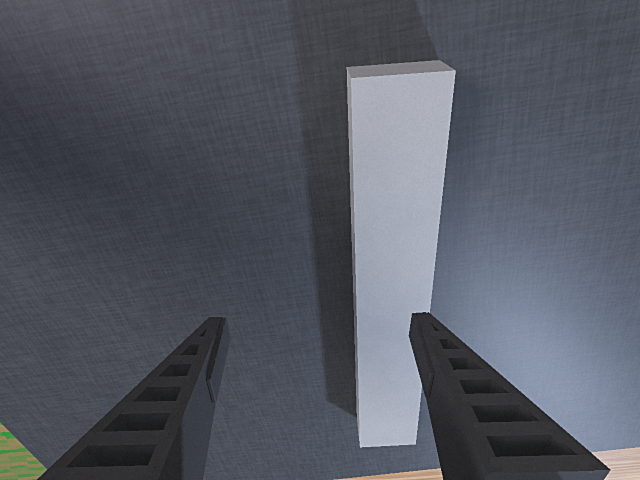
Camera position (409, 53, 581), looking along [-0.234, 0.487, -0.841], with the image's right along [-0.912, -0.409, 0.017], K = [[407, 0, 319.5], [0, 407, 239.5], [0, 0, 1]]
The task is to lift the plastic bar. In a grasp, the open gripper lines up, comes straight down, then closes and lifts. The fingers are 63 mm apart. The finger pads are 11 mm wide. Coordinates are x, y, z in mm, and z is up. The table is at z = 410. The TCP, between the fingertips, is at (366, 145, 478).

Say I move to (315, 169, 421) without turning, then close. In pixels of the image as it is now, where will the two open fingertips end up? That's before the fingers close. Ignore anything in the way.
(328, 309) and (448, 306)

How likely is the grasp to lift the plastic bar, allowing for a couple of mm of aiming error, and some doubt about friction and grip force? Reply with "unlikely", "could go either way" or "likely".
likely
